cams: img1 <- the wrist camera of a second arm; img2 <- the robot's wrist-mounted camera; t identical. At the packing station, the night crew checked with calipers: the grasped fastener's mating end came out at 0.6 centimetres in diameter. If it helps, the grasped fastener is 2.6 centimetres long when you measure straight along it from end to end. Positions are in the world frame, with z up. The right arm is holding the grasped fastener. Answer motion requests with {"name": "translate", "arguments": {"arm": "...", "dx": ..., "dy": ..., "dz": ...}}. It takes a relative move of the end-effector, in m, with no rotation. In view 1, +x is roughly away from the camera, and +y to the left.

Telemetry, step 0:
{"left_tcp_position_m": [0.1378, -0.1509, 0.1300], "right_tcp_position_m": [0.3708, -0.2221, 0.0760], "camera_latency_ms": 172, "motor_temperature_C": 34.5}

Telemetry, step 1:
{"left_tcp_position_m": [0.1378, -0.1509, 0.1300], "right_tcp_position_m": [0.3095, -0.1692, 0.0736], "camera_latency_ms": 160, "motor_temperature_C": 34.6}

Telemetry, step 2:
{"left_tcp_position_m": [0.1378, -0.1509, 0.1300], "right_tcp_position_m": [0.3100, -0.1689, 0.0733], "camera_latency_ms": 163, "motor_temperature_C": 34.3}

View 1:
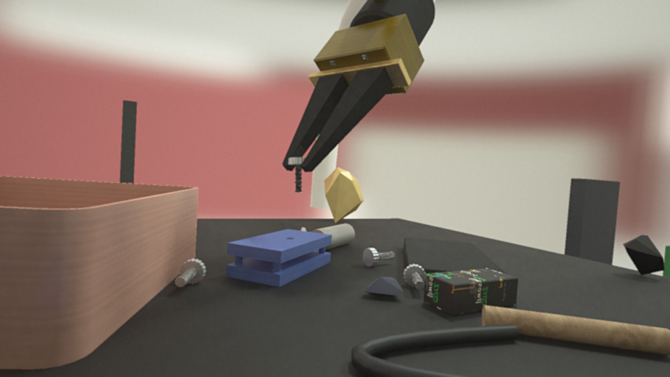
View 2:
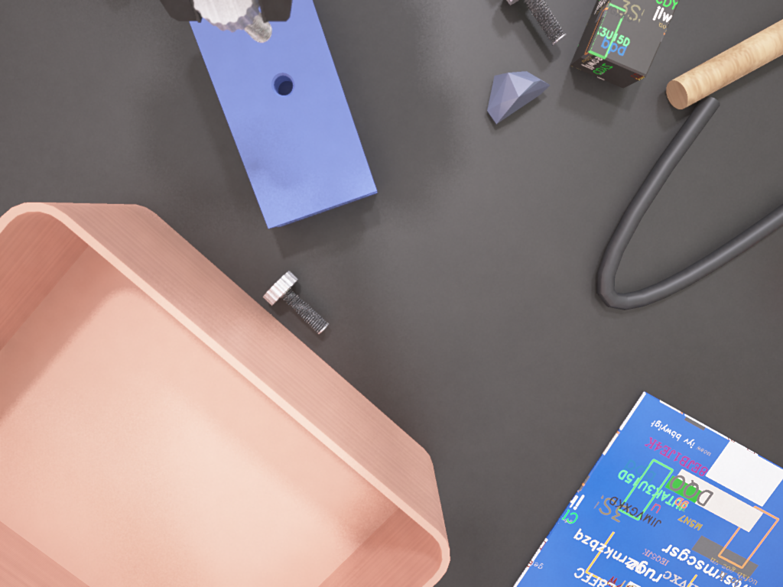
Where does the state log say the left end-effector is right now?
[0.1378, -0.1509, 0.1300]

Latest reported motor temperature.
34.3 C

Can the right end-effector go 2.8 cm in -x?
{"name": "translate", "arguments": {"arm": "right", "dx": -0.0280, "dy": 0.0000, "dz": 0.0000}}

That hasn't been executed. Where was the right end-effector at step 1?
[0.3095, -0.1692, 0.0736]
